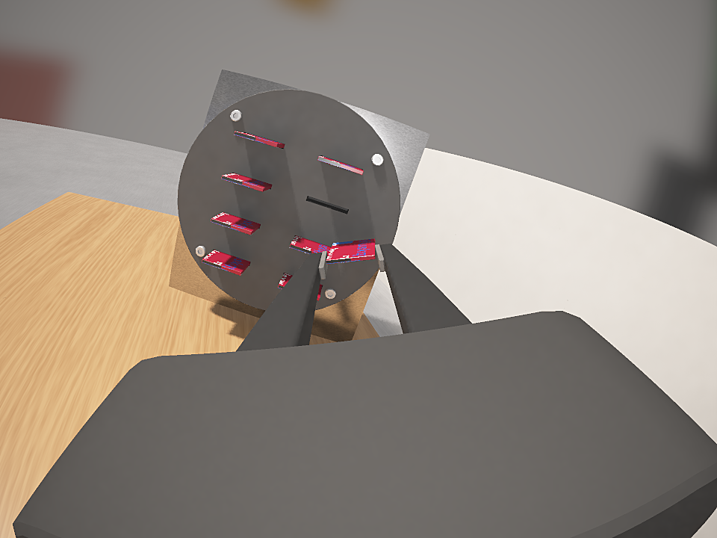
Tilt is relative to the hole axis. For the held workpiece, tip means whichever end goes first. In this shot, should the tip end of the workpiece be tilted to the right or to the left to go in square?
It should be tilted to the left.

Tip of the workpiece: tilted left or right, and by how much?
Right by 4°

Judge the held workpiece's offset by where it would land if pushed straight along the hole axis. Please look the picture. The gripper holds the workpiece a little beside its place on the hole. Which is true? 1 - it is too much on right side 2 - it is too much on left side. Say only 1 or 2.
1

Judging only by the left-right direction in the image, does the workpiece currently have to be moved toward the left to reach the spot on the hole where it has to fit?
Yes

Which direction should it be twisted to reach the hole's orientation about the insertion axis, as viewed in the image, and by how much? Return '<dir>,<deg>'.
clockwise,26

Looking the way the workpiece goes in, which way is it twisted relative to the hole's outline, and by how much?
Counterclockwise, 26°

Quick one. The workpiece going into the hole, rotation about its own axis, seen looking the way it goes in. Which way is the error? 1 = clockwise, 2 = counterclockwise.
2

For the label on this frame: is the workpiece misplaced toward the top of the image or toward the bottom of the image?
Bottom

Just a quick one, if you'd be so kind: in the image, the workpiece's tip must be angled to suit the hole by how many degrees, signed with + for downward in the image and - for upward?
+2°

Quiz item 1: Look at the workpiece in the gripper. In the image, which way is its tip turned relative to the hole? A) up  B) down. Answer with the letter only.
A
